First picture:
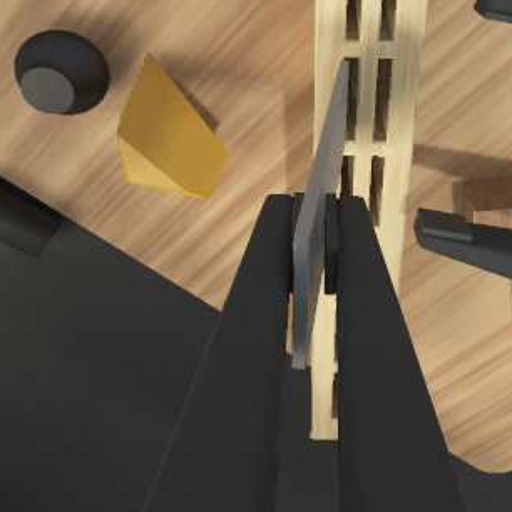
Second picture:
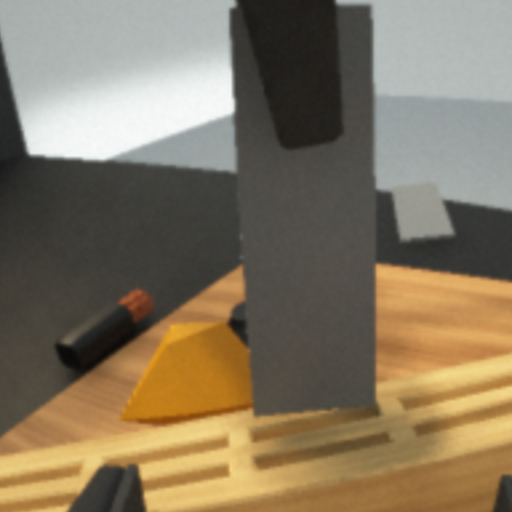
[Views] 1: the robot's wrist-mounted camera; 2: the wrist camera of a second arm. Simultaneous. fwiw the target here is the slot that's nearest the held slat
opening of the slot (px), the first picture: (350,101)
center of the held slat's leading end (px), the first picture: (343,103)
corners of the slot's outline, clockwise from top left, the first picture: (344,58), (359,59), (355,142), (341,141)
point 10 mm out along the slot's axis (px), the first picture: (351,119)
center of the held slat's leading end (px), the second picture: (314,409)
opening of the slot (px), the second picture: (315,422)
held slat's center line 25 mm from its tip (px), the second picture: (310,302)
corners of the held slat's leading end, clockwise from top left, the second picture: (253,412), (373,400), (375,406), (254,417)
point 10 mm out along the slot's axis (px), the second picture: (308,385)
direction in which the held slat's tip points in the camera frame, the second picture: [0.03, 0.93, 0.37]
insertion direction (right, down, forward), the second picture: [0.13, 0.86, 0.48]
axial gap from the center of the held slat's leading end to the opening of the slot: 2 mm
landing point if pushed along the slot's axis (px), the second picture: (315,416)
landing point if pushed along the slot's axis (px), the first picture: (342,100)
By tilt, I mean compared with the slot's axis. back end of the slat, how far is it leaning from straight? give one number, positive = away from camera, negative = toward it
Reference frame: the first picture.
-7.8°
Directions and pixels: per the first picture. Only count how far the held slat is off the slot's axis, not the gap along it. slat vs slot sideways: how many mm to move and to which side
2 mm, right
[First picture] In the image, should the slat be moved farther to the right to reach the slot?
Yes
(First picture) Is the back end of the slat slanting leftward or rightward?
It slants leftward.
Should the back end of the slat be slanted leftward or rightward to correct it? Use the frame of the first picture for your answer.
It should be slanted rightward.
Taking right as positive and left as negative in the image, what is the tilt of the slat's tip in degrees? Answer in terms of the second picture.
-6.9°
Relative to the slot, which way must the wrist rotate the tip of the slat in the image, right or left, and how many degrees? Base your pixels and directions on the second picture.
Right, 6.9 degrees
